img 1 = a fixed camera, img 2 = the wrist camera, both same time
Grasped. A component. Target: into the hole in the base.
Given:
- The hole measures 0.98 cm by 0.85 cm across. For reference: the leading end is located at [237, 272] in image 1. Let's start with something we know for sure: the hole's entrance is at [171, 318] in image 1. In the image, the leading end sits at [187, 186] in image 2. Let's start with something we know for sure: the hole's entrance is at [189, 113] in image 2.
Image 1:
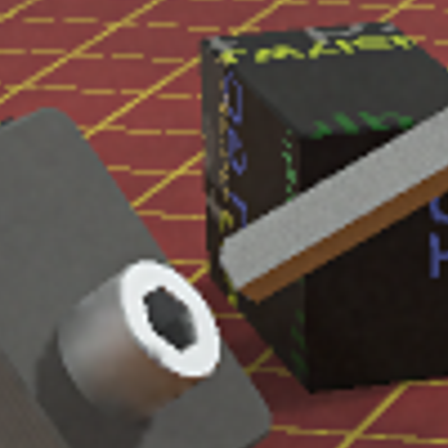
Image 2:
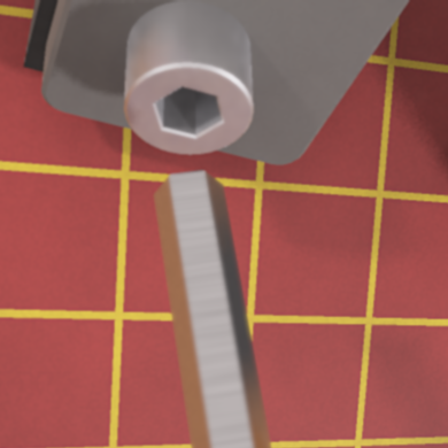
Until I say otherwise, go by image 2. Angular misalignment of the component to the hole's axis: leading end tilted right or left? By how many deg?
8° left
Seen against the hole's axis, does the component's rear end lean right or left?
Right
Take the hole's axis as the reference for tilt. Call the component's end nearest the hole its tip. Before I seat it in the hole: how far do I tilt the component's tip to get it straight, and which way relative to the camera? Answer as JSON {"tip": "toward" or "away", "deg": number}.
{"tip": "away", "deg": 8}
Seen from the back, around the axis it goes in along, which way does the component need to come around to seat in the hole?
Clockwise
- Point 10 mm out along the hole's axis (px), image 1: [223, 281]
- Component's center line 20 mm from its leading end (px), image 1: [362, 199]
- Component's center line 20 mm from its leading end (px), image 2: [211, 325]
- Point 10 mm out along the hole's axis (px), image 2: [188, 169]
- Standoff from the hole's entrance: 0.0126 m
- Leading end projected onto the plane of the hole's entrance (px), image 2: [188, 114]
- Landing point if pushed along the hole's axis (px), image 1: [172, 320]
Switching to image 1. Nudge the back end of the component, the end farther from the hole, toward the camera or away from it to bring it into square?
Toward the camera
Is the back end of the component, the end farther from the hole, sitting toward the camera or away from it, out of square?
Away from it
